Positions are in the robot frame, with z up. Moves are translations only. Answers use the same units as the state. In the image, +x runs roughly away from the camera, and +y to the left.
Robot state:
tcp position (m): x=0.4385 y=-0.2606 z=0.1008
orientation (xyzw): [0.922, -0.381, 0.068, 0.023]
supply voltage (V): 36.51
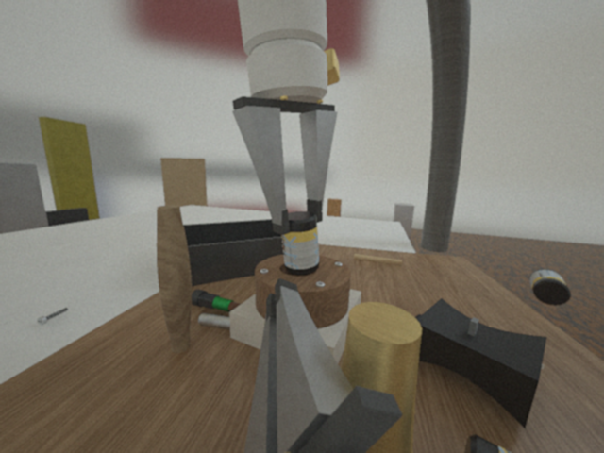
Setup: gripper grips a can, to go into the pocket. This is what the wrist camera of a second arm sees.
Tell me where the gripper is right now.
x=0.4385 y=-0.2606 z=0.1008
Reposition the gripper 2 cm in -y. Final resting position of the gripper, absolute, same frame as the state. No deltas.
x=0.4385 y=-0.2806 z=0.1008
